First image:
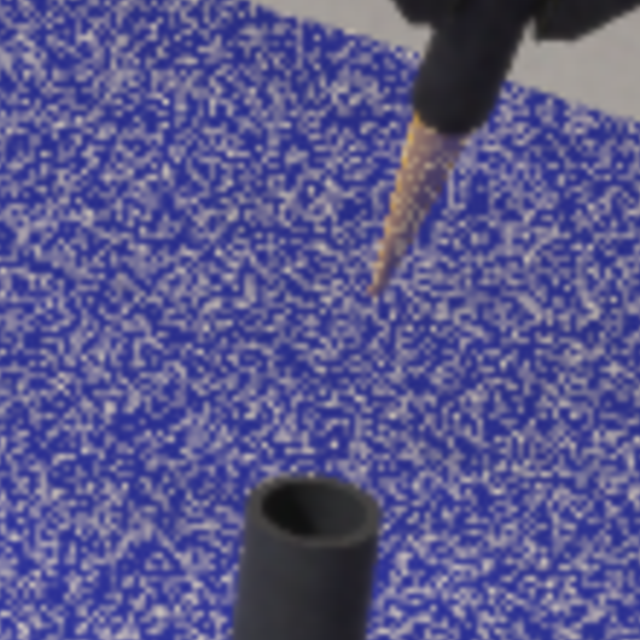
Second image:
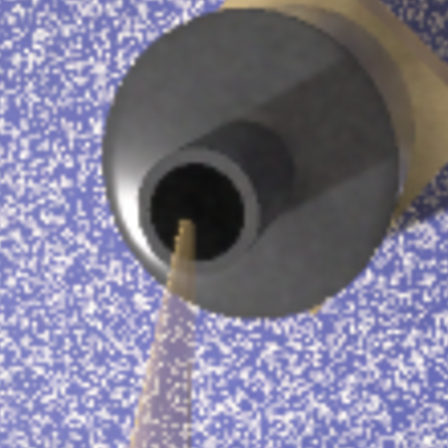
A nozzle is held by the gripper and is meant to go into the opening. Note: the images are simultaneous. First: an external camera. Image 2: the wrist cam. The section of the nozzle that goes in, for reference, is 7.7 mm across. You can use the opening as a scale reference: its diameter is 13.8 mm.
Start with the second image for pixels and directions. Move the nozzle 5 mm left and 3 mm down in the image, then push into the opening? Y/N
No. Swing the nozzle's rear end 3 degrees left and 29 degrees up in the image, pivoting on its tip. Then make that move, and guide it straight in.
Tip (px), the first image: (374, 293)
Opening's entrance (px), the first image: (314, 510)
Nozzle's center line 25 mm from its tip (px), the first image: (414, 194)
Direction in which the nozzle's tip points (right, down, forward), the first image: [0.01, 0.49, 0.87]
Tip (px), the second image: (187, 225)
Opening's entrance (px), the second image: (197, 212)
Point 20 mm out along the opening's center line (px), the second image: (170, 234)
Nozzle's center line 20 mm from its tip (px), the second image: (174, 337)
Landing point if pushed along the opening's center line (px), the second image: (228, 191)
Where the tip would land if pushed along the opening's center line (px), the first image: (348, 499)

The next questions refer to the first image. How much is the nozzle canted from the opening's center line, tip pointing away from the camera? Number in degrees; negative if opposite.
+29

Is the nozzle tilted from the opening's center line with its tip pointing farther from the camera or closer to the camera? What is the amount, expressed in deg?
29 degrees farther
